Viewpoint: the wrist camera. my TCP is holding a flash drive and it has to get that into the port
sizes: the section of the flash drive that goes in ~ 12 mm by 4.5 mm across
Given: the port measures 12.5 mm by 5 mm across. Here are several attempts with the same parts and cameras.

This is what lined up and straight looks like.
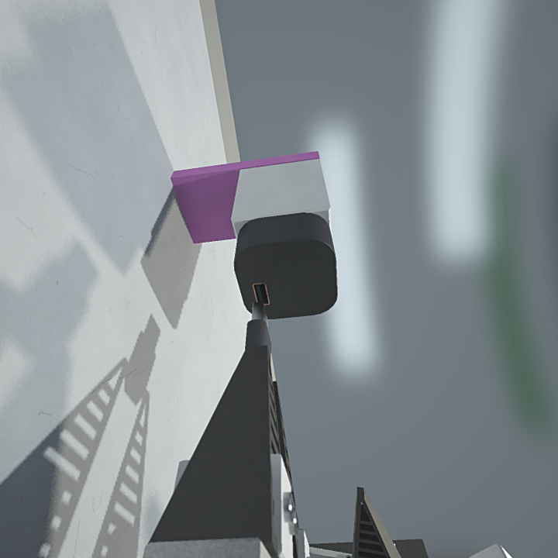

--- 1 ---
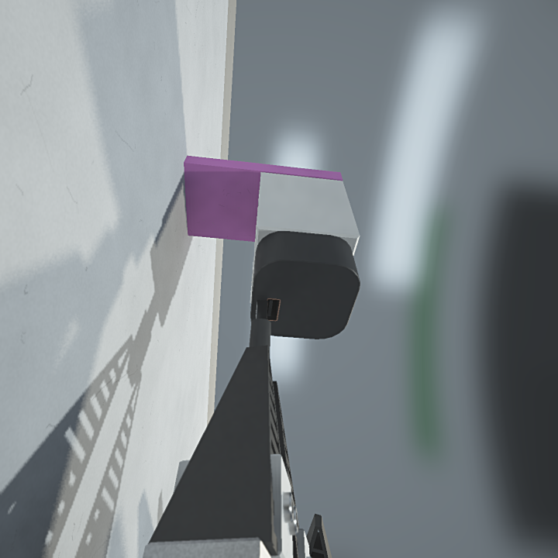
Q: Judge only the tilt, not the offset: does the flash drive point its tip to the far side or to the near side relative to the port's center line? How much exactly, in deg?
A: near side, 2°

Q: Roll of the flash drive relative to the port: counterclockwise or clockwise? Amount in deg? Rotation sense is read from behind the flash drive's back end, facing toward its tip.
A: 0°

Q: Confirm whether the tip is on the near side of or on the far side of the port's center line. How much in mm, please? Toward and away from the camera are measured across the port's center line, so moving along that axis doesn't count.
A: near side, 0.4 mm

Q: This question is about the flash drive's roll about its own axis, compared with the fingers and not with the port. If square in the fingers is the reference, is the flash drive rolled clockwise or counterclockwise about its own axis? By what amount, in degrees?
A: clockwise, 14°
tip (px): (261, 309)
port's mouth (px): (272, 309)
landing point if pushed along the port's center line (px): (261, 308)

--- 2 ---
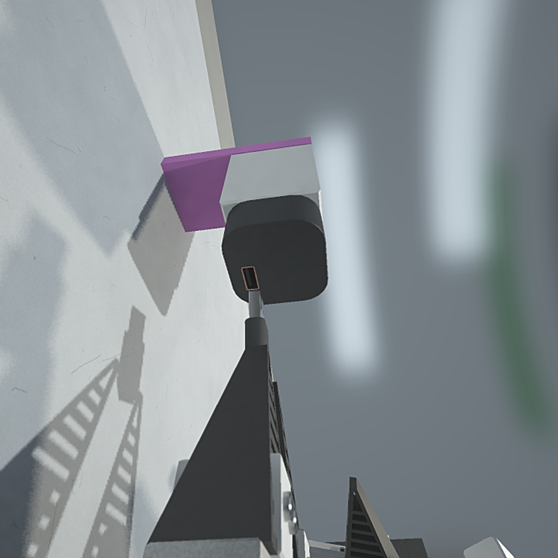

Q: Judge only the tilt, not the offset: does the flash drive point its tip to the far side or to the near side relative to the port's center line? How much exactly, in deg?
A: near side, 21°

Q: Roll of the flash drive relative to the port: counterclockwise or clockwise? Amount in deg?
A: clockwise, 4°

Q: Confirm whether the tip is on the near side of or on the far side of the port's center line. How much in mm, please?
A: near side, 3.4 mm

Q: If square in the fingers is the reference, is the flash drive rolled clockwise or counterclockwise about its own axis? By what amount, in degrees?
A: clockwise, 4°
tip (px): (256, 297)
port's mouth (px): (250, 278)
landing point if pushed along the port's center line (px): (257, 273)

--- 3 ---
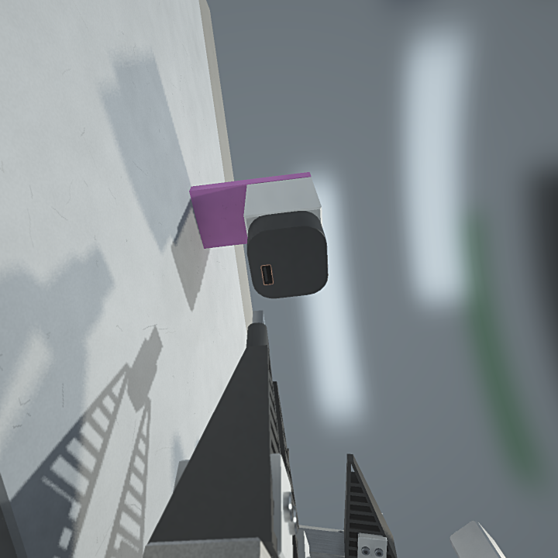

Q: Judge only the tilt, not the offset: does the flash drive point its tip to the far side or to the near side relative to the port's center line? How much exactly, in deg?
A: far side, 4°

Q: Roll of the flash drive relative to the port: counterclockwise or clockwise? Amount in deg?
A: clockwise, 2°

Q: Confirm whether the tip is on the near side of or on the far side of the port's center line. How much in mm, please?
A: near side, 7.2 mm

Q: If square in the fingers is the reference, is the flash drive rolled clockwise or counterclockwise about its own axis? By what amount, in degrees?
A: clockwise, 4°
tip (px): (259, 321)
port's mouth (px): (267, 275)
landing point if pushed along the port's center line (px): (260, 263)

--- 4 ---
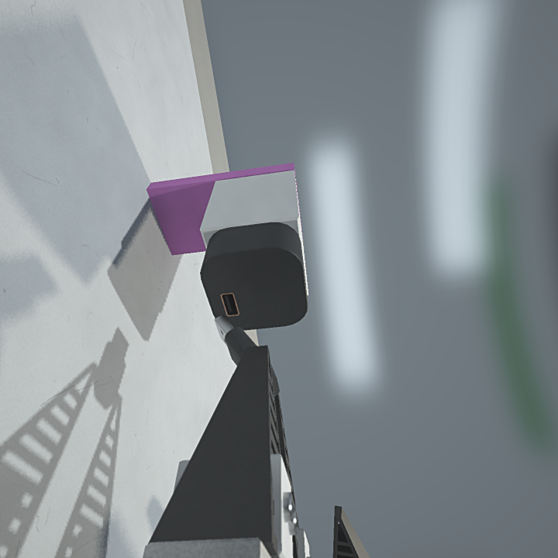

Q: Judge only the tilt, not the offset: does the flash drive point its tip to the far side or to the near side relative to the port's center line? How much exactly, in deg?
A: far side, 11°

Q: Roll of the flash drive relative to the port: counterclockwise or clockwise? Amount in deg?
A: 0°

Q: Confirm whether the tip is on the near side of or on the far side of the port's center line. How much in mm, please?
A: far side, 1.3 mm

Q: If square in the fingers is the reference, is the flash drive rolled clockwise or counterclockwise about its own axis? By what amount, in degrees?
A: clockwise, 1°
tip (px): (221, 326)
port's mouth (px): (230, 304)
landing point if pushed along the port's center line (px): (225, 306)

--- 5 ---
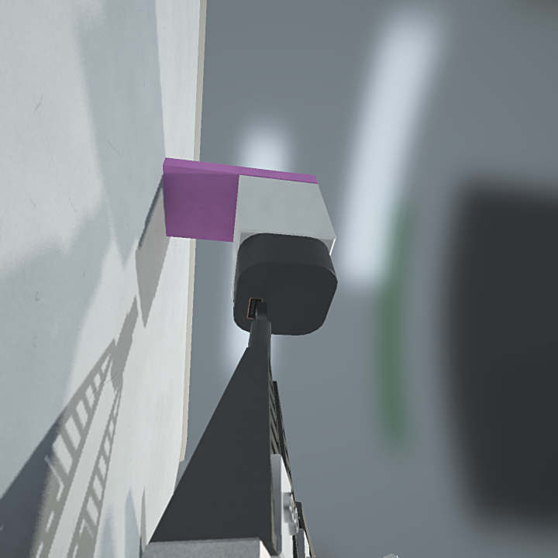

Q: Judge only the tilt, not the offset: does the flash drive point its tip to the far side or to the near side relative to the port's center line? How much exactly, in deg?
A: far side, 1°

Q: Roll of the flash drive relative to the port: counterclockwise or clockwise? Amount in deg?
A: clockwise, 1°

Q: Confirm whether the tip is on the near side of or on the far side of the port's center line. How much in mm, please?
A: near side, 4.1 mm

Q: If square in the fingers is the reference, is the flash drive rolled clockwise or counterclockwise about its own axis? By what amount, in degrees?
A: clockwise, 18°
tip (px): (260, 311)
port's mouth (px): (254, 308)
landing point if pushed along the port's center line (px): (259, 301)

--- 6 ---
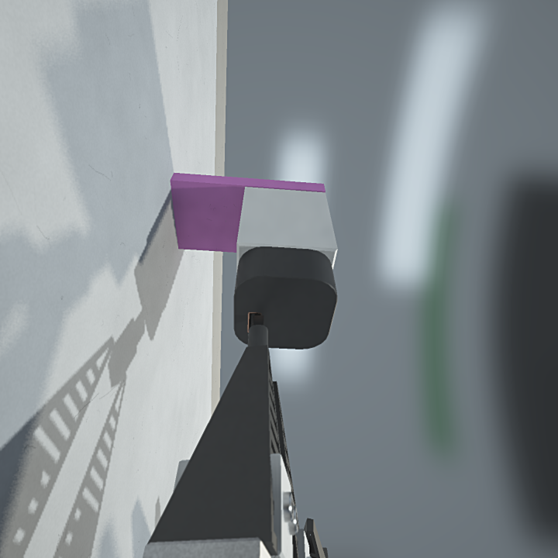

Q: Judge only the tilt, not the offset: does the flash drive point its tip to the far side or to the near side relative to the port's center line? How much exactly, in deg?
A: far side, 16°

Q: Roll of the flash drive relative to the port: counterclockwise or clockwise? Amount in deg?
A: counterclockwise, 3°

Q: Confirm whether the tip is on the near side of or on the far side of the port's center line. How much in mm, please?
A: far side, 0.5 mm

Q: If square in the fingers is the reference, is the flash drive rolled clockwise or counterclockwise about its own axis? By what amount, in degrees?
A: clockwise, 10°
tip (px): (258, 327)
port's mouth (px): (254, 322)
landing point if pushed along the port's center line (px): (259, 323)

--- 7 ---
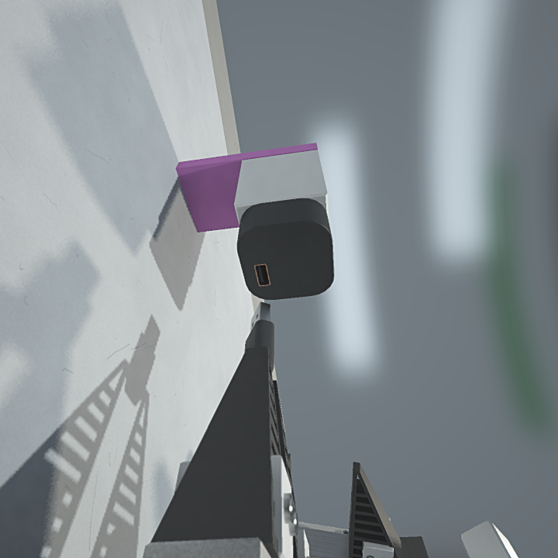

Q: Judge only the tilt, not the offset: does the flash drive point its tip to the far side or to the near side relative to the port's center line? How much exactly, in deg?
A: 0°

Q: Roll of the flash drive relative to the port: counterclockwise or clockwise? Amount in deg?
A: clockwise, 30°

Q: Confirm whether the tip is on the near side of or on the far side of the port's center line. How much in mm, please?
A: 0.0 mm

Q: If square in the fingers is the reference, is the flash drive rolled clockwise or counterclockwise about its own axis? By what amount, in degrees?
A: clockwise, 30°
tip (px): (260, 311)
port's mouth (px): (262, 275)
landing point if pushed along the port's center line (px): (262, 275)
